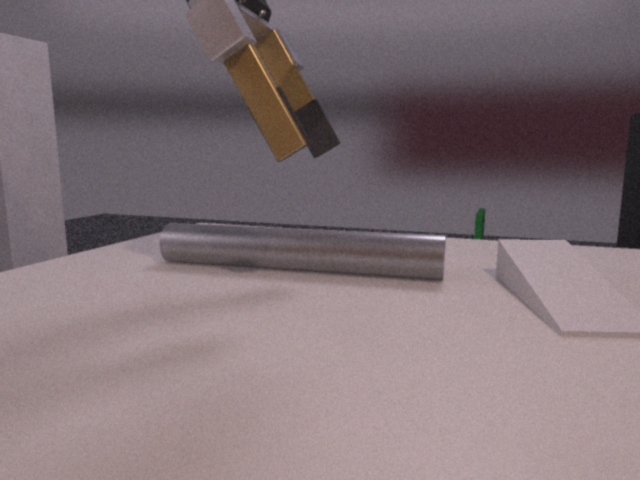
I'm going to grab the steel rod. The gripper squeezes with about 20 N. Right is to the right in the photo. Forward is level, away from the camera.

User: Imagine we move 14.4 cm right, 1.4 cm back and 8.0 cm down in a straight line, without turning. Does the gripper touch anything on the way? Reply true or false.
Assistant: true
